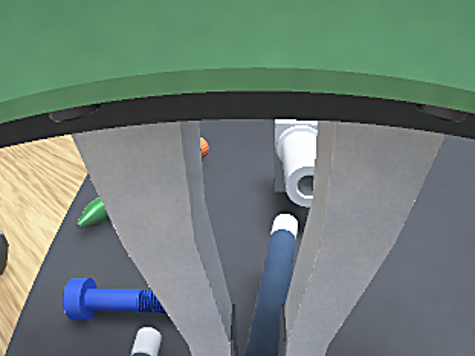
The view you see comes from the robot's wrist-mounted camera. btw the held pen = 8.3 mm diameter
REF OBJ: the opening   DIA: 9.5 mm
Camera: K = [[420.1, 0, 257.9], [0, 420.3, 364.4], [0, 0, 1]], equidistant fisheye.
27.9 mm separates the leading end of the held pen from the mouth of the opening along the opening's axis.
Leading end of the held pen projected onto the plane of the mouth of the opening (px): x=282, y=186
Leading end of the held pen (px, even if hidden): x=285, y=223
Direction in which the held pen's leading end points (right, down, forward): [0.14, -0.75, 0.65]
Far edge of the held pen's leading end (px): x=287, y=230
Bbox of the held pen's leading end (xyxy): [276, 215, 294, 230]
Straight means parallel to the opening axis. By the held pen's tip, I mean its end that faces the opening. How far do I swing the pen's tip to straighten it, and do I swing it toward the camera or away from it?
4°, toward the camera
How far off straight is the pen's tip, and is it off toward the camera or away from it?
4°, away from the camera
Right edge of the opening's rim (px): x=321, y=185
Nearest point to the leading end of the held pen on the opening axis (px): x=317, y=223
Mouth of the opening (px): x=309, y=186
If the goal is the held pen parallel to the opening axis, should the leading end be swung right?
No
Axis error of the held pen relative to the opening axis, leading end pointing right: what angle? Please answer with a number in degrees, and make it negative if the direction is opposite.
7
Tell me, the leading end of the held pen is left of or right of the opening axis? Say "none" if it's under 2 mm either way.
Left
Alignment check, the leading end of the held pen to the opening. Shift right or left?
Right
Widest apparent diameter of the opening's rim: 24 px
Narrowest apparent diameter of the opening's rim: 20 px
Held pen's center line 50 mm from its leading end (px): x=268, y=321
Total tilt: 8°
